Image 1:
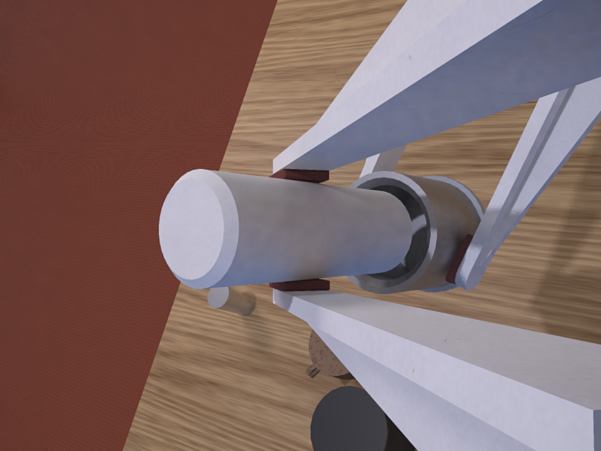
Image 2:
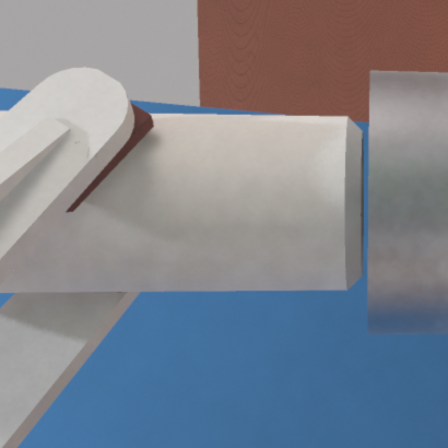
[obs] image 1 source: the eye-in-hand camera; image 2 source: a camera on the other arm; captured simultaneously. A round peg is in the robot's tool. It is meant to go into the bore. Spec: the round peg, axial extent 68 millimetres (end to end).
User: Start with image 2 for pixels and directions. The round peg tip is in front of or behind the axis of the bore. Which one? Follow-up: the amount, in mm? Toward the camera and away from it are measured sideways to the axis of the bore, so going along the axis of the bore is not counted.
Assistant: in front, 0.2 mm
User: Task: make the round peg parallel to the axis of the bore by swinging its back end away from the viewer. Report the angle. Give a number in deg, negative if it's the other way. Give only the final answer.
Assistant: -0.4
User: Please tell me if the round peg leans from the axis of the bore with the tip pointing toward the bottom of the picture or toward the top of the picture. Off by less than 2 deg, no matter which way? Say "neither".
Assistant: neither
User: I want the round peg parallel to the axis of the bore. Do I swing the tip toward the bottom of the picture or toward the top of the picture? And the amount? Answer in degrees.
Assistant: down, 0.3 deg
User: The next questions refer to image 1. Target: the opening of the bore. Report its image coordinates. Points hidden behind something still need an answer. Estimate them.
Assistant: (380, 232)
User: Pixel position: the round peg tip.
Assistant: (379, 231)
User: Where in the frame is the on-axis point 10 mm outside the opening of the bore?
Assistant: (360, 231)
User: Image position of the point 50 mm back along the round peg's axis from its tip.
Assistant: (254, 229)
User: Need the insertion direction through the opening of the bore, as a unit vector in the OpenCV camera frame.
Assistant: [0.64, 0.03, 0.77]
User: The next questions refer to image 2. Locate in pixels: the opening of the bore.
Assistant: (369, 202)
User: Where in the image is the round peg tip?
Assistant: (362, 203)
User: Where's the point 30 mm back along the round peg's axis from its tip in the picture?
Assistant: (127, 202)
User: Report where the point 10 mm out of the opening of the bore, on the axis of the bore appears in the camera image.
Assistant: (292, 202)
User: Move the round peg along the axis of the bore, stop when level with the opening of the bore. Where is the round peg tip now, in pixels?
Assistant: (369, 203)
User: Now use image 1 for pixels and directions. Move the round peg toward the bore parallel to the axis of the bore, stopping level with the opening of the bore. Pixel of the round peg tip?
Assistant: (380, 231)
